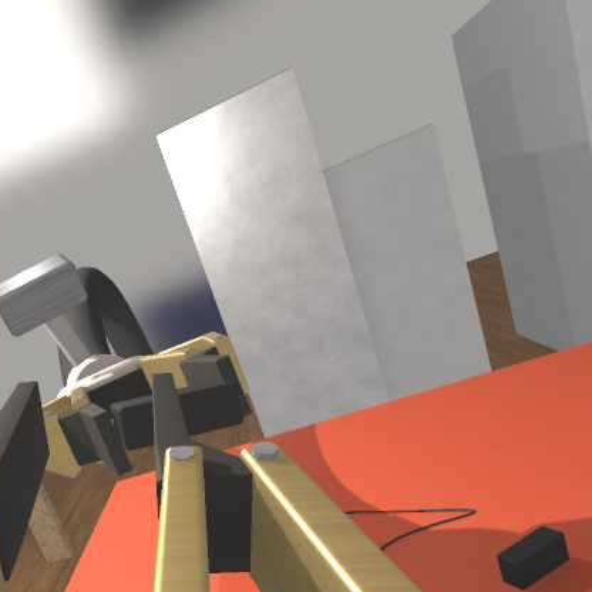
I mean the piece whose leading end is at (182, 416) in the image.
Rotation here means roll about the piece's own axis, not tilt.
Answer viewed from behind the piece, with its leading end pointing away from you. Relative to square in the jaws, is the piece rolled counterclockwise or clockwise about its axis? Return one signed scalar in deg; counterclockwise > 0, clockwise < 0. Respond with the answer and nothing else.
12
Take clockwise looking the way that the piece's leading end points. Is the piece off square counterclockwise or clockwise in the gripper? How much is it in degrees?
Counterclockwise, 12°
